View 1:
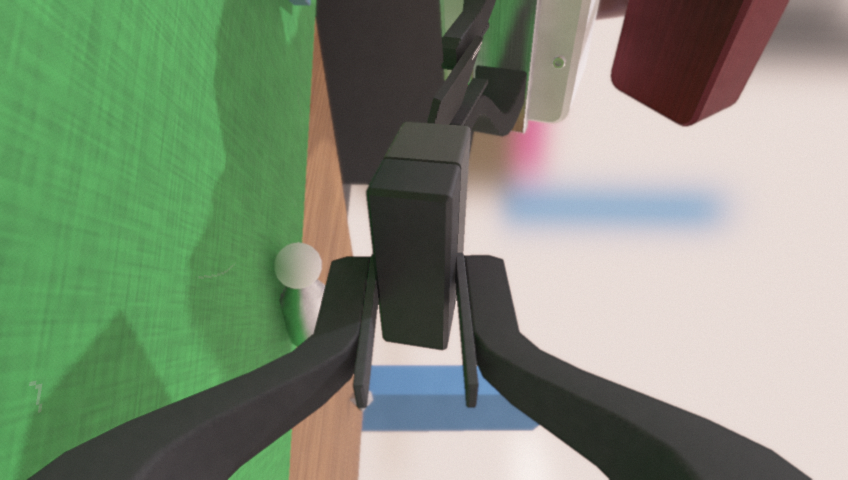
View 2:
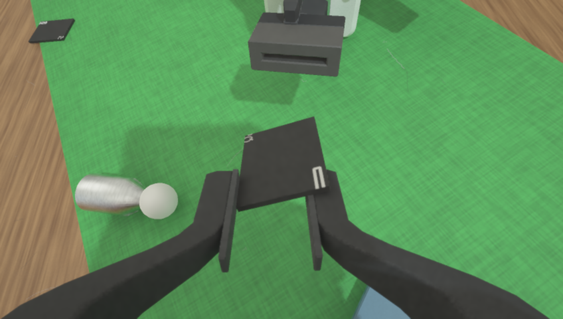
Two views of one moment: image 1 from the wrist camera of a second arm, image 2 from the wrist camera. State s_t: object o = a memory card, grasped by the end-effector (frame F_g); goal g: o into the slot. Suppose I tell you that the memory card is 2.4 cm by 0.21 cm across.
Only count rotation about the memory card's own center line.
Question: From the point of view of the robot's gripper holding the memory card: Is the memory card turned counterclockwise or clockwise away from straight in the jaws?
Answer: Counterclockwise
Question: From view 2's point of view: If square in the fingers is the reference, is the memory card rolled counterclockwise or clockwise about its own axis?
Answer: Counterclockwise
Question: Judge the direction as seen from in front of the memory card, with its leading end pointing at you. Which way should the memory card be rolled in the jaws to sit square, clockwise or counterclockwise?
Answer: Counterclockwise
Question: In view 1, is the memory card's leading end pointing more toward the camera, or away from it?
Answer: Toward
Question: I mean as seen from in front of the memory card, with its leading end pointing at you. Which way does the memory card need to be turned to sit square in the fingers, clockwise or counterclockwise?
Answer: Counterclockwise
